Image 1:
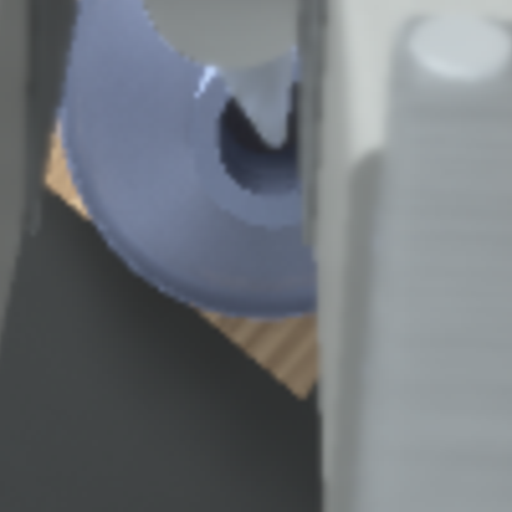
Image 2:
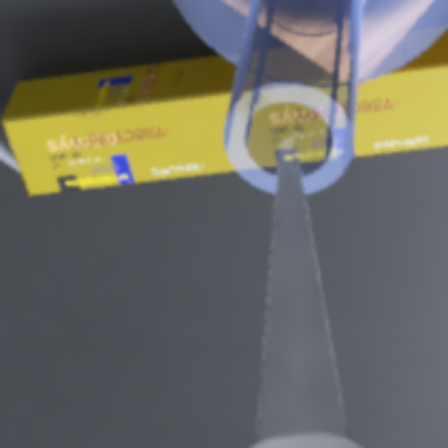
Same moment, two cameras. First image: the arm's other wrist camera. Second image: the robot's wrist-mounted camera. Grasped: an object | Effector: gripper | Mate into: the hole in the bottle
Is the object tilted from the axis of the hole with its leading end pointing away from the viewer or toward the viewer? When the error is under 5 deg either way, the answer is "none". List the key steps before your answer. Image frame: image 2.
If it were straight, the object would be seen about 31° from end-on
It's seen about 51° from end-on
Its back end leans 51 - 31 = 20° away from the viewer, so its leading end points toward the viewer
=> toward
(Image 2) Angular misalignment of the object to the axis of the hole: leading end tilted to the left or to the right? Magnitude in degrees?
left, 8 deg
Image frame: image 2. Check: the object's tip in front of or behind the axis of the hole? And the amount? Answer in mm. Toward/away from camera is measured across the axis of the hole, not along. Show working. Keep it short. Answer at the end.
Leading end at (287, 143), hole at (288, 140)
Gap along the axis ≈ 0.5 mm
Pushed straight in, it lands at (288, 141)
Its miss has a component of 0.9 px away from the viewer
Scale that way ≈ 6.69 px/mm
Offset = 0.9 / 6.69 = 0.1 mm
=> behind, 0.1 mm
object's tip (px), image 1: (274, 135)
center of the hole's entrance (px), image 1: (273, 136)
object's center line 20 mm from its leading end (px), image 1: (258, 73)
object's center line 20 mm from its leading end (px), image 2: (294, 273)
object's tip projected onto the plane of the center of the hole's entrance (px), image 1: (274, 135)
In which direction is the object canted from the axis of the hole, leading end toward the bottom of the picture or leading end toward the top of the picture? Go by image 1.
down
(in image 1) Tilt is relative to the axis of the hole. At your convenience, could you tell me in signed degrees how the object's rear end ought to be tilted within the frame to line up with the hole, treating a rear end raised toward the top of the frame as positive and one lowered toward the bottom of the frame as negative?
-20°
